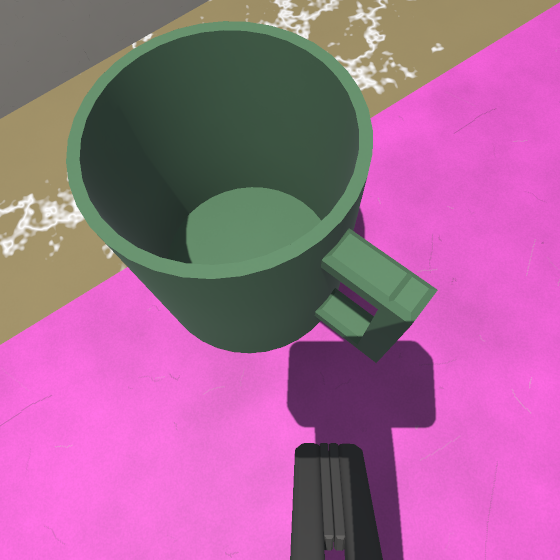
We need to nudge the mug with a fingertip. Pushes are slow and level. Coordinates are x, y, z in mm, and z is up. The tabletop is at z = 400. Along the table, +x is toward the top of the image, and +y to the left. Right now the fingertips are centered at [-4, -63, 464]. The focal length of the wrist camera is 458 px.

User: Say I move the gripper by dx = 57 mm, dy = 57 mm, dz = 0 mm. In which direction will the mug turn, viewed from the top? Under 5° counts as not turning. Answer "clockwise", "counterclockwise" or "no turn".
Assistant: clockwise

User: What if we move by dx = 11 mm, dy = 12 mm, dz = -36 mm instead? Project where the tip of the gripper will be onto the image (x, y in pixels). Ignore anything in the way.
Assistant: [285, 412]

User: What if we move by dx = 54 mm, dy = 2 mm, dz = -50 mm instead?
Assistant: [310, 303]

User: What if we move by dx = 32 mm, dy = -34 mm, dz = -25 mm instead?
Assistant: [425, 343]

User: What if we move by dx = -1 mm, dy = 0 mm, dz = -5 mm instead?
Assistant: [327, 454]

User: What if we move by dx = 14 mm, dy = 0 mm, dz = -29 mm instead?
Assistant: [321, 403]

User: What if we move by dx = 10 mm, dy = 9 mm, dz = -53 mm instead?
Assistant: [292, 419]

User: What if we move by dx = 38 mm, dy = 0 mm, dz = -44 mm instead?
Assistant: [317, 338]
